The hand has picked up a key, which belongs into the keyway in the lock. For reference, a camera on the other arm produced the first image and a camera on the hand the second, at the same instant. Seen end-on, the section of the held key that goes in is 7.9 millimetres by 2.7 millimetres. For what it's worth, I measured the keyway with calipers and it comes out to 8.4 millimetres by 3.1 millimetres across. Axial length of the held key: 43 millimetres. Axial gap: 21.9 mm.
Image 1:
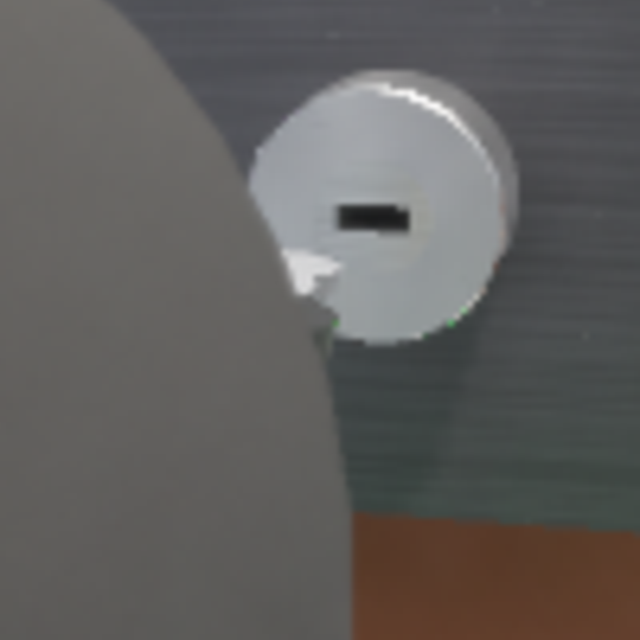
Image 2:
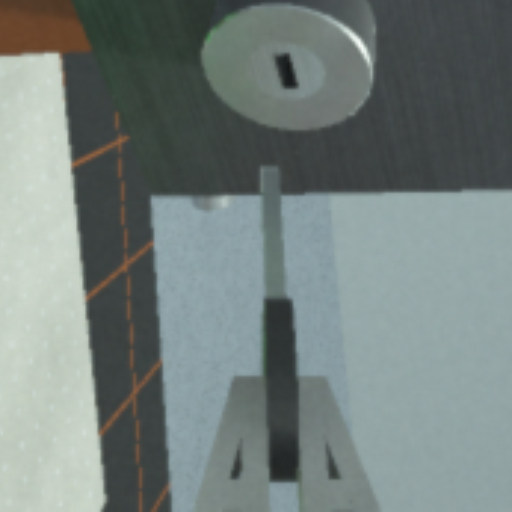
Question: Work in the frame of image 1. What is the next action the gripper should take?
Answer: Tilt the key's back end 10° down in the image, pivoting on its tip. Twist it 14° counterclockwise, as seen from its back end. Then slide it straight in.
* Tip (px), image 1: (325, 271)
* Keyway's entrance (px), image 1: (372, 218)
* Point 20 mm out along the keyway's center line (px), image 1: (330, 266)
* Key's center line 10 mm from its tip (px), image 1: (298, 282)
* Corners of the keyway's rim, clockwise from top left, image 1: (336, 203), (408, 206), (408, 233), (337, 230)
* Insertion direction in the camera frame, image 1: [0.10, -0.38, 0.92]
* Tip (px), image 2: (269, 172)
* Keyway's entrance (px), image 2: (286, 71)
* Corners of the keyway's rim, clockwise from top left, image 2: (272, 54), (289, 53), (299, 87), (282, 88)
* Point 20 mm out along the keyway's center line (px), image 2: (271, 163)
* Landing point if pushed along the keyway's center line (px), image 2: (286, 71)
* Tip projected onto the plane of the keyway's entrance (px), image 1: (371, 218)
